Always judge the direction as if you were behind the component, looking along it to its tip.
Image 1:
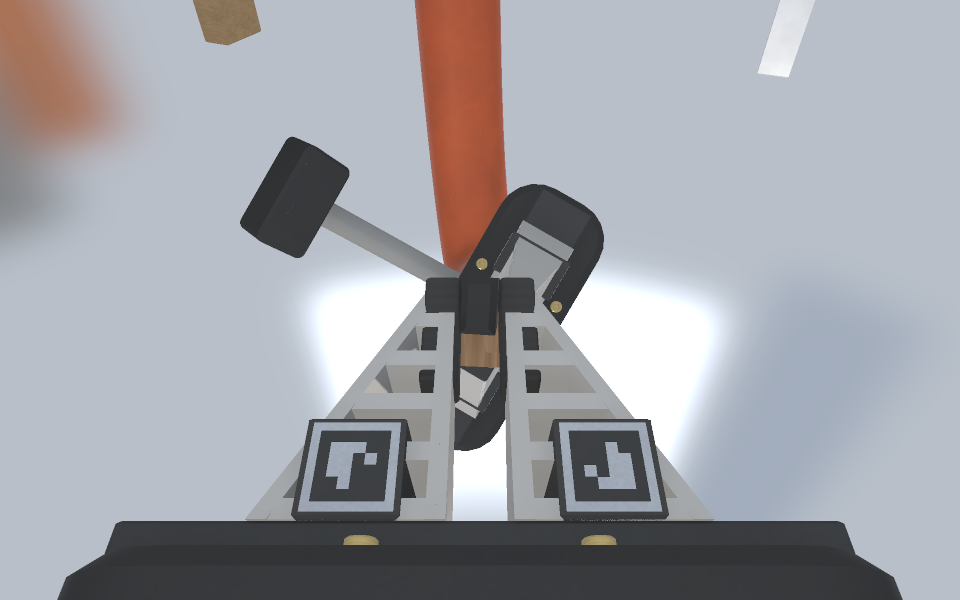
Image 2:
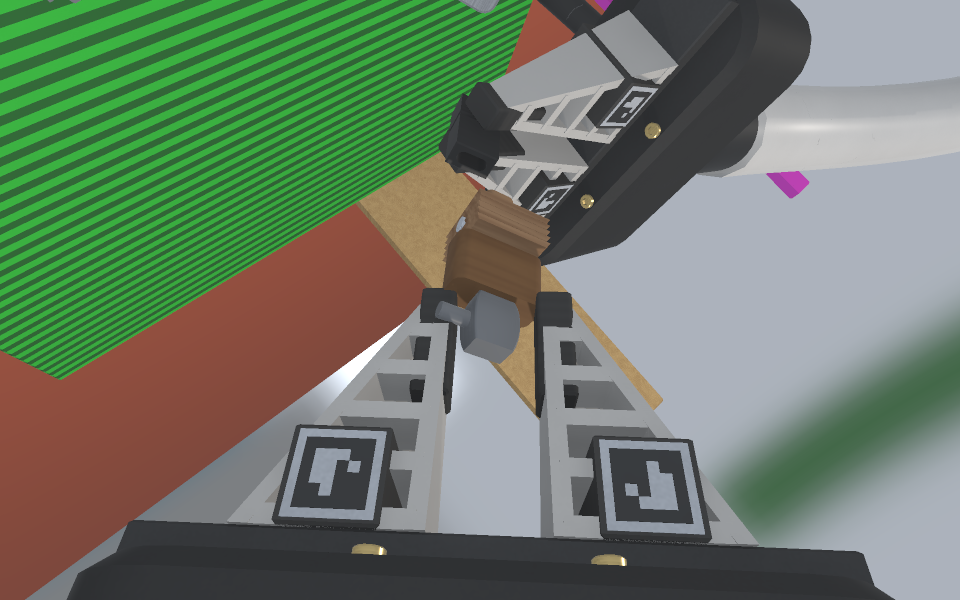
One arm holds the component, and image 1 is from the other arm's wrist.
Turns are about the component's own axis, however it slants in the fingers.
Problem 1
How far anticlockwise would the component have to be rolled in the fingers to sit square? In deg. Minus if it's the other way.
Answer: +28

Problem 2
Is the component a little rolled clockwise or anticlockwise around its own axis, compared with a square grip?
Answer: Clockwise

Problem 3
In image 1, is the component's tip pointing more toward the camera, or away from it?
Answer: Toward
